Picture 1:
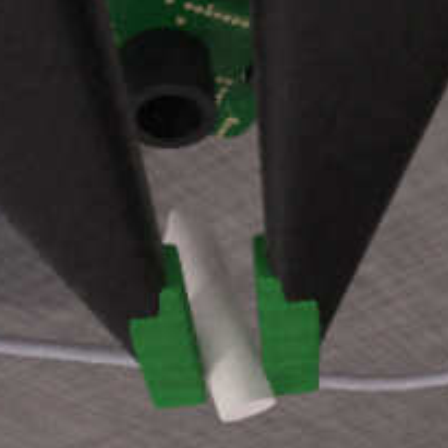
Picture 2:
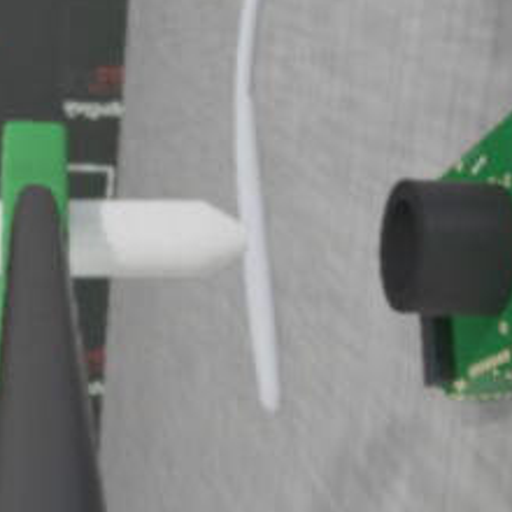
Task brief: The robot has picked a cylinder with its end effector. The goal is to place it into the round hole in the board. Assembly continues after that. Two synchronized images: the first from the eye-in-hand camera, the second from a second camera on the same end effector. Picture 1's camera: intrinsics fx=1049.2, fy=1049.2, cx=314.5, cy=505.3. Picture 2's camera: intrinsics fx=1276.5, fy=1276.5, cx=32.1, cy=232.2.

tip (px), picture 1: (178, 212)
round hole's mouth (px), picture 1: (169, 117)
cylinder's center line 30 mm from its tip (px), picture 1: (238, 382)
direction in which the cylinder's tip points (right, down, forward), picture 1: [-0.34, -0.93, 0.11]
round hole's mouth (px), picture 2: (400, 245)
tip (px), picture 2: (248, 239)
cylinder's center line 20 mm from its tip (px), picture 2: (82, 238)
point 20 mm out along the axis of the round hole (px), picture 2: (235, 239)
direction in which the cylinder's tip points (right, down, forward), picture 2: [0.97, 0.01, -0.23]
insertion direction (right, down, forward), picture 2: [1.00, 0.04, 0.05]
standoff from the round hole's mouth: 19 mm
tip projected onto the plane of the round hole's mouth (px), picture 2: (401, 245)
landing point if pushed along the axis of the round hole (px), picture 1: (168, 117)

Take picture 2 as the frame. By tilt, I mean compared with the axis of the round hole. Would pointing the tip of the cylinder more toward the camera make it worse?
Yes

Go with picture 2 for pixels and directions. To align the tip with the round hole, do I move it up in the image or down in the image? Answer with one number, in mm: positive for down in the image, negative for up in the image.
0

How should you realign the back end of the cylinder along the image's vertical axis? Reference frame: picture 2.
Tilt it up

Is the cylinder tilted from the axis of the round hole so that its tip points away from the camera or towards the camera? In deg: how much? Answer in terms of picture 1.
towards, 10 degrees

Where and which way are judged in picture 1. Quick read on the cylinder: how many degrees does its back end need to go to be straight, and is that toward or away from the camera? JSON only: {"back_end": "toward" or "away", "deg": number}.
{"back_end": "toward", "deg": 10}
